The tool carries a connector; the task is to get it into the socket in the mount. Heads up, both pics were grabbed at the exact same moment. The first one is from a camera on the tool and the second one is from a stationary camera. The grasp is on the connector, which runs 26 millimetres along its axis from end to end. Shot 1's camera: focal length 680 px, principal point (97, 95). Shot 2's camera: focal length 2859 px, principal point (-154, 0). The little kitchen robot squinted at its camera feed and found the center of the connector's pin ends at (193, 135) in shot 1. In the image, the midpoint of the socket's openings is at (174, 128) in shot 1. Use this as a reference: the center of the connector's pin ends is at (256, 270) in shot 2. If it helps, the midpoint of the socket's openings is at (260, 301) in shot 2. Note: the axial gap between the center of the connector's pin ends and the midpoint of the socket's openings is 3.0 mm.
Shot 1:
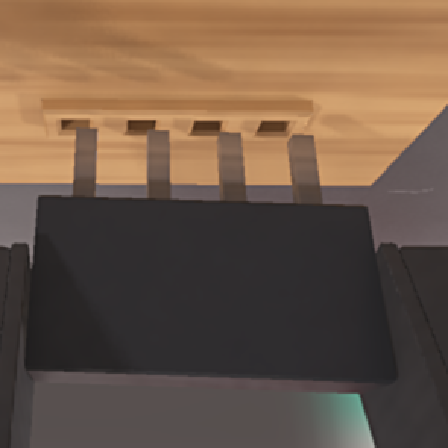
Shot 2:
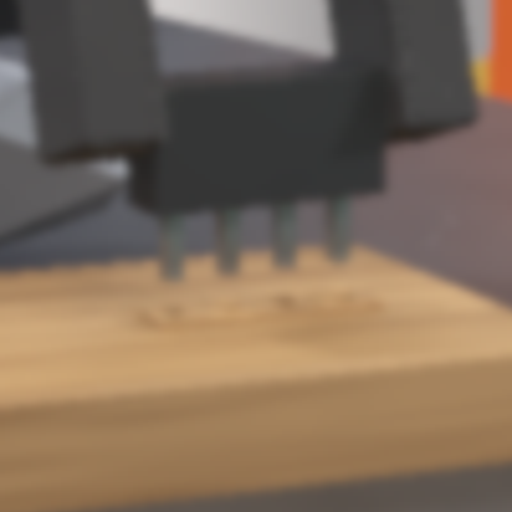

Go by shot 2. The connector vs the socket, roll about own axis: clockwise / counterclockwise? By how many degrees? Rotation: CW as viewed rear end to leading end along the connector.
0.0°
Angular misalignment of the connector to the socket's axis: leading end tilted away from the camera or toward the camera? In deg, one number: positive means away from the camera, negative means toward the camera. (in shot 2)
0.4
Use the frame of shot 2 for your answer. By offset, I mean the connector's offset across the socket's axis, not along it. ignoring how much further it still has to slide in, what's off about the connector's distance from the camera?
it's too far
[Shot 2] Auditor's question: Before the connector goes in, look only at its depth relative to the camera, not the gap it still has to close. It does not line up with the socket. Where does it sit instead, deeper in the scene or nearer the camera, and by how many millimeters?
Deeper in the scene, 4 mm
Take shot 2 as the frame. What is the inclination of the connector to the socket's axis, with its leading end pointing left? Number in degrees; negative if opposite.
-1.5
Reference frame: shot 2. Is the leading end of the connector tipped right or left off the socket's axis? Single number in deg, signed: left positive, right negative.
-1.5
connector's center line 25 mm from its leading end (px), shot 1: (202, 372)
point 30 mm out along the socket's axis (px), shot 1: (188, 398)
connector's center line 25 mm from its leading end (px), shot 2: (255, 79)
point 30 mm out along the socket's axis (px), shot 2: (266, 70)
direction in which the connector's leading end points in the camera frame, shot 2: [0.02, 0.99, 0.14]
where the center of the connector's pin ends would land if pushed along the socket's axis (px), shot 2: (255, 293)
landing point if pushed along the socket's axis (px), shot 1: (191, 111)
